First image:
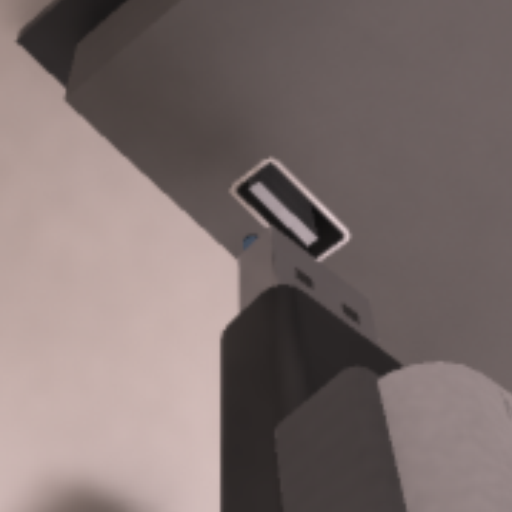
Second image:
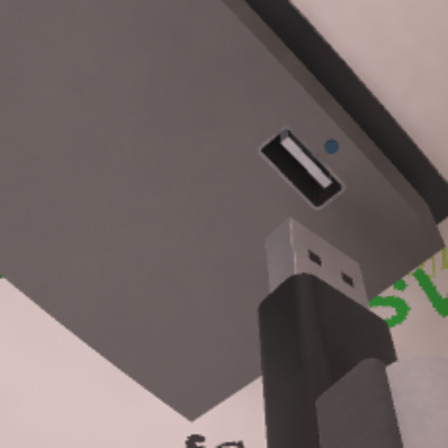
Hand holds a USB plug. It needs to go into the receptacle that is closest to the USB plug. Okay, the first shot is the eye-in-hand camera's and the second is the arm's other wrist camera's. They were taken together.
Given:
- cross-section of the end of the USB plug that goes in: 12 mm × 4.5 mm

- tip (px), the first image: [304, 279]
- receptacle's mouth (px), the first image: [291, 213]
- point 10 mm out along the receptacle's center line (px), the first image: [300, 269]
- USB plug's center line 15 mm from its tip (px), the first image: [318, 379]
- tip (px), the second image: [313, 251]
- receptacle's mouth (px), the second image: [302, 169]
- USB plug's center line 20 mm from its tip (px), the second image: [333, 370]
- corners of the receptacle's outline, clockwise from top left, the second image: [259, 150], [286, 127], [343, 187], [317, 208]
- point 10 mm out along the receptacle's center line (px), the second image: [307, 202]
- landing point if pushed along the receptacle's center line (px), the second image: [304, 190]
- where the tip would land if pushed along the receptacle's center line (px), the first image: [288, 185]
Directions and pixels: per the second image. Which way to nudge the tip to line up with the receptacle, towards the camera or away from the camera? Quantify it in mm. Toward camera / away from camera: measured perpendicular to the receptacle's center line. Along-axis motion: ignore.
towards, 3.4 mm
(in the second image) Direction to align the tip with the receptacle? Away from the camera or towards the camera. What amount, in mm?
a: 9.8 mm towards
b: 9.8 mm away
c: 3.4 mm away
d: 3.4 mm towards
d
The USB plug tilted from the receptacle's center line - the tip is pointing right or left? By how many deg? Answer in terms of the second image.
left, 1°
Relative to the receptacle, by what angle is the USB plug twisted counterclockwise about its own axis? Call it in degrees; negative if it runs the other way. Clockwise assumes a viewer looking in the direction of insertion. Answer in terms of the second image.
8
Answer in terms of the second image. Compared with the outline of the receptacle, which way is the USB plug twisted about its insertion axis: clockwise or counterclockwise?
It's twisted counterclockwise.
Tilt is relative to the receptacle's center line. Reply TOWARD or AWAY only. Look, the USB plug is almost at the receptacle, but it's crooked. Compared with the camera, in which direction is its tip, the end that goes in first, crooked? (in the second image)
TOWARD
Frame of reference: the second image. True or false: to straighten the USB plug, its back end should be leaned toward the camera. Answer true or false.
true
